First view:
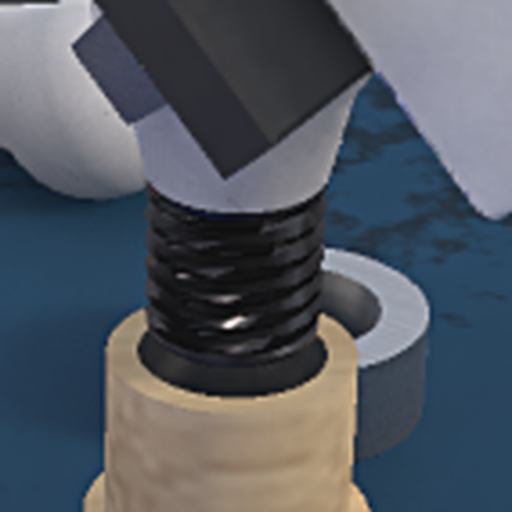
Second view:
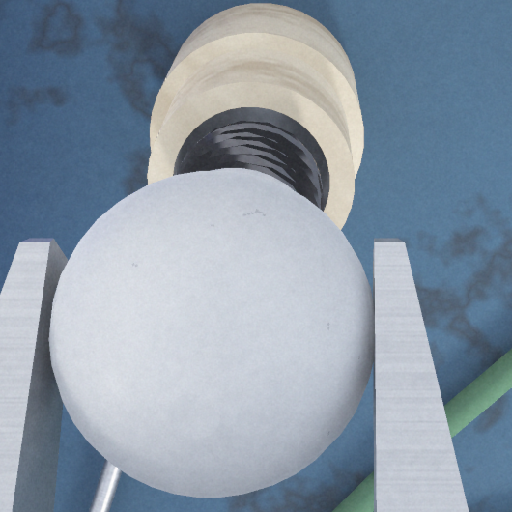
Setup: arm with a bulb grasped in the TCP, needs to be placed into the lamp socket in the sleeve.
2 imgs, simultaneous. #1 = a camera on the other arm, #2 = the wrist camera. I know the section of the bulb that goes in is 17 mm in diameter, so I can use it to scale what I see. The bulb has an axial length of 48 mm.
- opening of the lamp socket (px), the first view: (232, 351)
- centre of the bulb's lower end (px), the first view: (232, 325)
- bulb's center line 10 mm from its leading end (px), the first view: (235, 234)
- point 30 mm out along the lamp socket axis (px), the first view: (242, 63)
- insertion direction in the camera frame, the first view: [0.03, 0.87, 0.49]
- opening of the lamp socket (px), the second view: (251, 182)
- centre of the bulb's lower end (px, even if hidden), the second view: (251, 189)
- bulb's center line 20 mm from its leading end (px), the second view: (233, 260)
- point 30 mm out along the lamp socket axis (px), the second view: (238, 289)
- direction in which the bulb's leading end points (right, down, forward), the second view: [0.00, -0.35, 0.94]
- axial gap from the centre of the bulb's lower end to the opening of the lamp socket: 0.0028 m
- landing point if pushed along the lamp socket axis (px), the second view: (252, 181)
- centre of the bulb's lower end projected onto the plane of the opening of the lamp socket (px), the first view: (231, 350)
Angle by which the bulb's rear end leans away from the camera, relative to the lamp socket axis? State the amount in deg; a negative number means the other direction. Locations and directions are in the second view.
1
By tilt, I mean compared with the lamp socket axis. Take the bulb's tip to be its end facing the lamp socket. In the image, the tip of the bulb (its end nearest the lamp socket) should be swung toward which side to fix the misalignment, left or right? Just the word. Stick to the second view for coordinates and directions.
left
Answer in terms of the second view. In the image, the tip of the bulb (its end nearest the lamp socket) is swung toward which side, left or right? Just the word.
right
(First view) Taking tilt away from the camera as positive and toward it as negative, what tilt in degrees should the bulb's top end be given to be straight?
+3°
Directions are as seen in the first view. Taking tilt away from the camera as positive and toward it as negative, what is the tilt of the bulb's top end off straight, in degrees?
-3°
